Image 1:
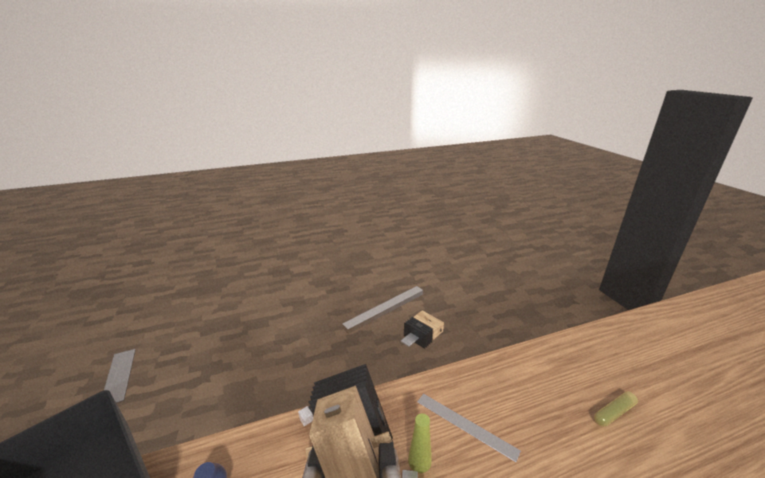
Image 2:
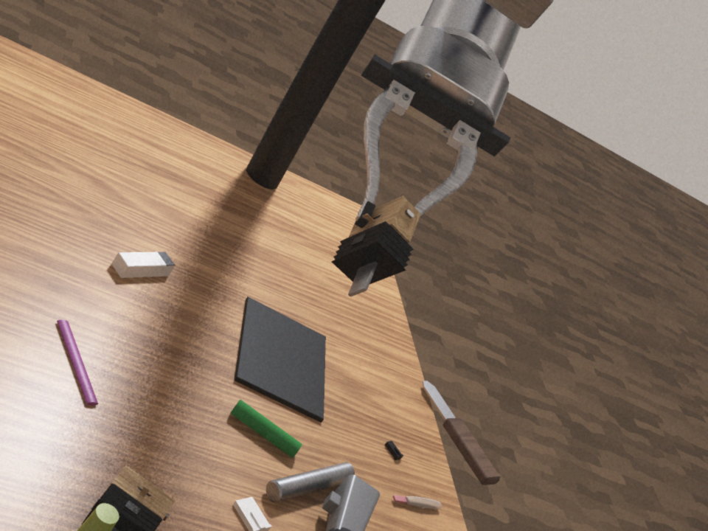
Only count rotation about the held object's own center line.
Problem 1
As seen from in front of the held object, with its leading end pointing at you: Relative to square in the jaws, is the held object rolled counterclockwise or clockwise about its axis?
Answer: clockwise

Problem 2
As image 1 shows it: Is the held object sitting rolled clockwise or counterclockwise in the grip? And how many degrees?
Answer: counterclockwise, 20.2°

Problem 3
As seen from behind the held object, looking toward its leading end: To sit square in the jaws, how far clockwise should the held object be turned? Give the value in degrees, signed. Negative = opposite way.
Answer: 20.2

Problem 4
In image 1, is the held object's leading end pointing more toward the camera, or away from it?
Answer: away
